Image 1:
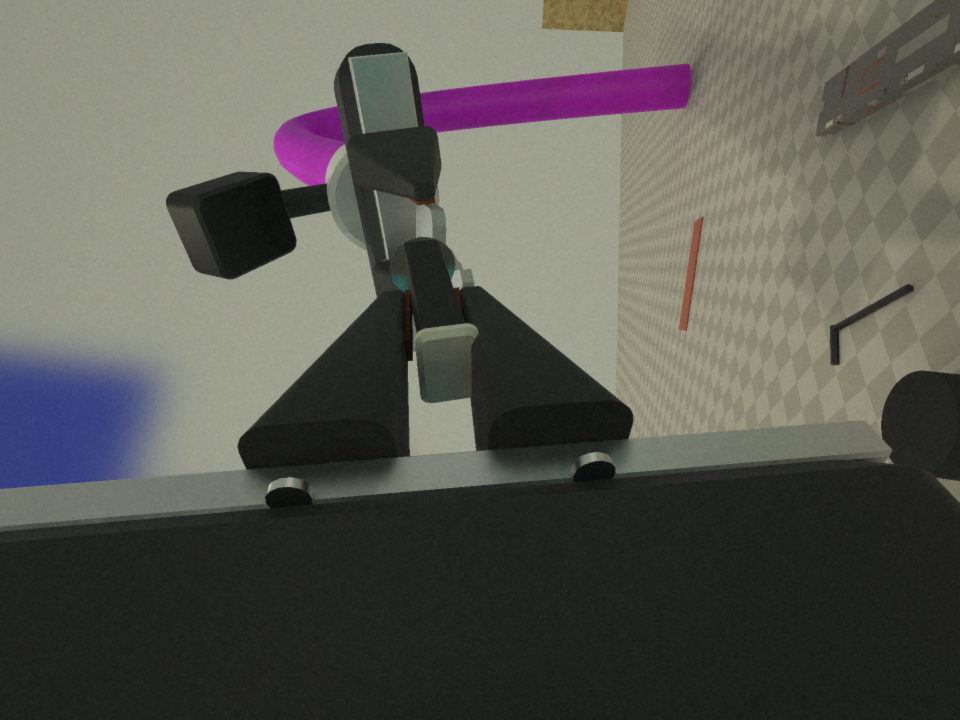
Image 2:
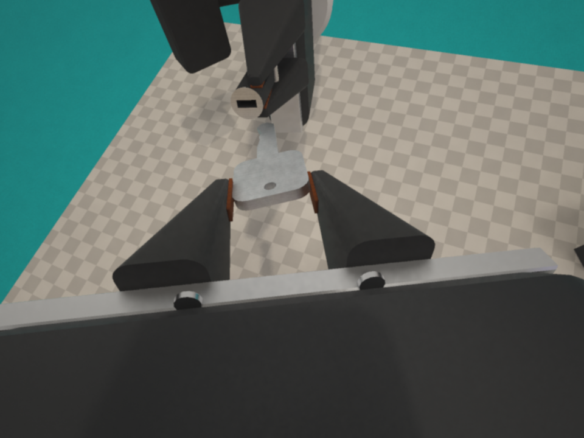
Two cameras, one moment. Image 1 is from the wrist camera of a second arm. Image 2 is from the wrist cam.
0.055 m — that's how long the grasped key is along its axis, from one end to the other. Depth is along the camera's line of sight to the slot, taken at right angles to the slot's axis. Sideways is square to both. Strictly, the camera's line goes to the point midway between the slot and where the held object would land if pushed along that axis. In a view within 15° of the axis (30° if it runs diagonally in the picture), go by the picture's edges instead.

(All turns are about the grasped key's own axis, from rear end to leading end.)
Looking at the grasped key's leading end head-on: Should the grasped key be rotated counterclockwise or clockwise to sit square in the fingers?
counterclockwise
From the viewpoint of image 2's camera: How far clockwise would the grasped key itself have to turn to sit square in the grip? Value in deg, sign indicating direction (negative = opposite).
9.4
